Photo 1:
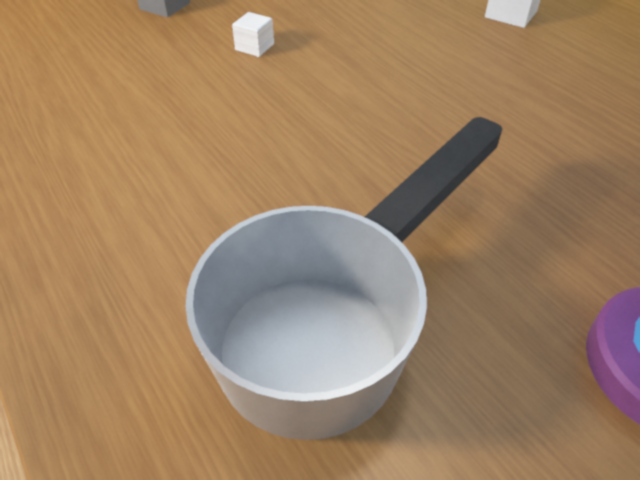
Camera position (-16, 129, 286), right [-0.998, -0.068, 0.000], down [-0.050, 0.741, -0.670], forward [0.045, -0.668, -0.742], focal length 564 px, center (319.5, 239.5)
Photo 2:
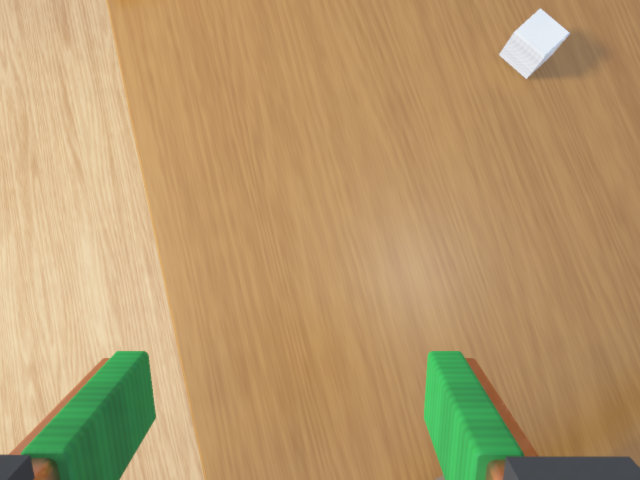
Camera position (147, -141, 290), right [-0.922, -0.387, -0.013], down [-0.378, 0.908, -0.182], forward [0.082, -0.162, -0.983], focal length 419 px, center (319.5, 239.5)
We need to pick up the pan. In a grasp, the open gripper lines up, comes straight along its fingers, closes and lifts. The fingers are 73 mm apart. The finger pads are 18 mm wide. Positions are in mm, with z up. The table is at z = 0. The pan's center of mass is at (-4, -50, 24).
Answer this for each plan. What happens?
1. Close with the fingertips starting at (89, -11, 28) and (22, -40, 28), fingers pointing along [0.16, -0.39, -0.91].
It's held firmly, and lifts cleanly.
